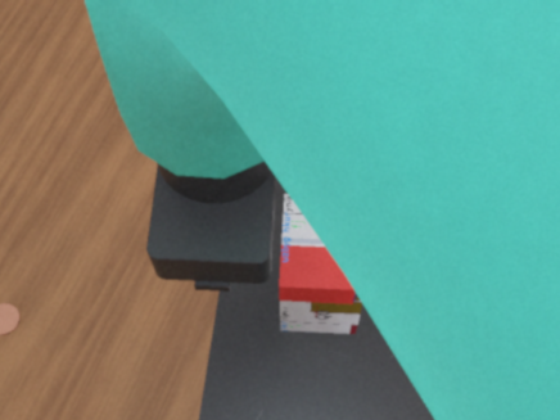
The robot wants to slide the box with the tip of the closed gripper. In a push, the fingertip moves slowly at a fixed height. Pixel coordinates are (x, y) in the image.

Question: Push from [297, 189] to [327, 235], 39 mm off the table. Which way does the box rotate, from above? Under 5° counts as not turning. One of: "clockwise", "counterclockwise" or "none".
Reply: clockwise
